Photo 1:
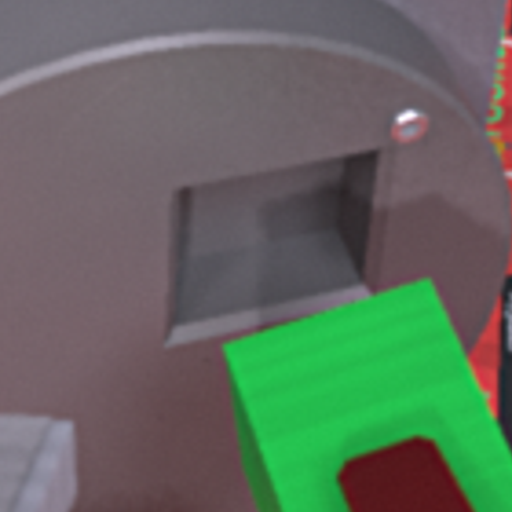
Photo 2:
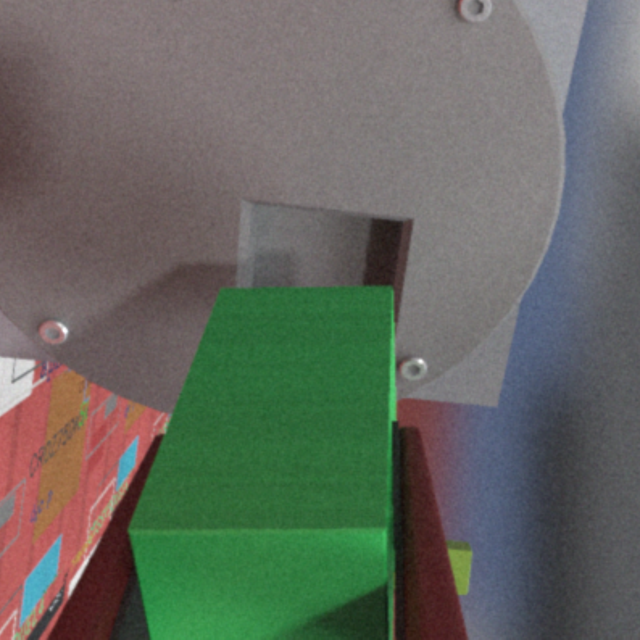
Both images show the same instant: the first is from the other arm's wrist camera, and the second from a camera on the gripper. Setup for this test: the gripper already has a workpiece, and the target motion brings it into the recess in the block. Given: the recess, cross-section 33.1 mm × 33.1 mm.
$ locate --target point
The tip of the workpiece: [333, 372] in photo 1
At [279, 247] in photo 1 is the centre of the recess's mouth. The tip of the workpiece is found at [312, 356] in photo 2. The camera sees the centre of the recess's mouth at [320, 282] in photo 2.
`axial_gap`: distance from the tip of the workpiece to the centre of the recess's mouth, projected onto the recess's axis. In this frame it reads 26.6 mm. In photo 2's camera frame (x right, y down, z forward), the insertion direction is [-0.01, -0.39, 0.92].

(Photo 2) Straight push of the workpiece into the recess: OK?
No. Twist the workpiece 9° clockwise, as seen from its back end. Then push it straight in.
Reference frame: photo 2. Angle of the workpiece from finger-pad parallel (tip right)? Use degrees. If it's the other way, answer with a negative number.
2
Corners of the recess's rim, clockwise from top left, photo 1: [183, 196], [384, 156], [366, 294], [177, 336]
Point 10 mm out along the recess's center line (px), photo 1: [298, 293]
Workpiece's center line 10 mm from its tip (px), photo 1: [354, 425]
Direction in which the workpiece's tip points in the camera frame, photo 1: [-0.34, -0.61, 0.72]
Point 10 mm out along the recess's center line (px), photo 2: [316, 307]
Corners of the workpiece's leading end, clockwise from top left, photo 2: [223, 288], [390, 286], [394, 420], [239, 421]
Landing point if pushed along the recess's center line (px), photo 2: [322, 283]
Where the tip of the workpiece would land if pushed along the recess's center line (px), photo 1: [280, 245]
